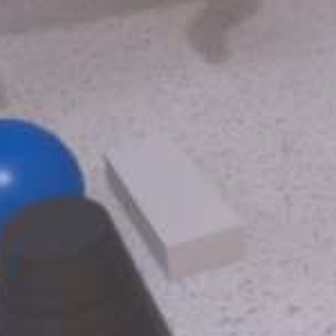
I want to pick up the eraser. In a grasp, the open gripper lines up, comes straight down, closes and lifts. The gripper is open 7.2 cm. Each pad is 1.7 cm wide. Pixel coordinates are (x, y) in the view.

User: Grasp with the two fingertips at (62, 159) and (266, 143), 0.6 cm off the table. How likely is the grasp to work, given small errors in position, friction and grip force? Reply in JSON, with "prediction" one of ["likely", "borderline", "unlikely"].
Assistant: {"prediction": "borderline"}
